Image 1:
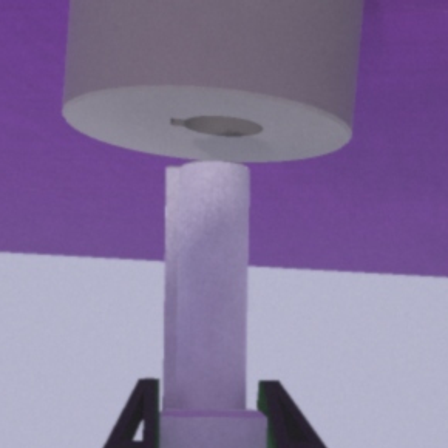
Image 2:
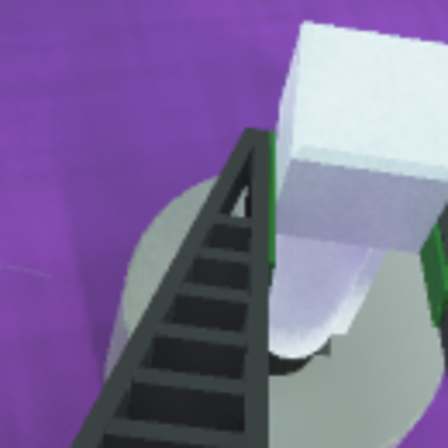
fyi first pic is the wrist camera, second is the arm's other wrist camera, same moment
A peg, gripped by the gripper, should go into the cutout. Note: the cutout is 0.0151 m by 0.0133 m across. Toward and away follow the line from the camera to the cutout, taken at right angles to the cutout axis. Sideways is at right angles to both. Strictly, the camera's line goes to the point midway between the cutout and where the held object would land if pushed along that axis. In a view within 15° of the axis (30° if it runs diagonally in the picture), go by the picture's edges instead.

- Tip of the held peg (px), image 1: (213, 168)
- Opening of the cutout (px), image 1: (222, 126)
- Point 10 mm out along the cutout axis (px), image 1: (217, 188)
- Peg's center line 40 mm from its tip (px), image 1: (209, 415)
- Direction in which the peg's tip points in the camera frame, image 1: [0.02, -1.00, 0.02]
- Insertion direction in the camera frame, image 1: [0.08, -1.00, -0.05]
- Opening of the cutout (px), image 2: (273, 332)
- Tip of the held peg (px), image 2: (290, 318)
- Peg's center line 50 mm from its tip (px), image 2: (366, 129)
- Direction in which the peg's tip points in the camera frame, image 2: [-0.17, 0.52, 0.84]
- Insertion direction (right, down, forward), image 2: [-0.24, 0.57, 0.79]
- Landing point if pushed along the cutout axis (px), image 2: (279, 340)
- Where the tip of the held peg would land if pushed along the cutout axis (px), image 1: (217, 124)
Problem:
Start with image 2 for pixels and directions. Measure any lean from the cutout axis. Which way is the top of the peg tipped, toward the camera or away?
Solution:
toward
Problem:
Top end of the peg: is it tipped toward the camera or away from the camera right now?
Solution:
toward
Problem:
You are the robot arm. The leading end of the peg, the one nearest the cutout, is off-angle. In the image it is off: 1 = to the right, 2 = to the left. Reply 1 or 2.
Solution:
1
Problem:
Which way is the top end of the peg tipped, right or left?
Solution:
It's tipped left.
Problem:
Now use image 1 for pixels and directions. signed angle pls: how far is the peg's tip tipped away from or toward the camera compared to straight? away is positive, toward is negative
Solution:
+4°
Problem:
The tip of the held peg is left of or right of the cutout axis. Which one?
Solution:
Left
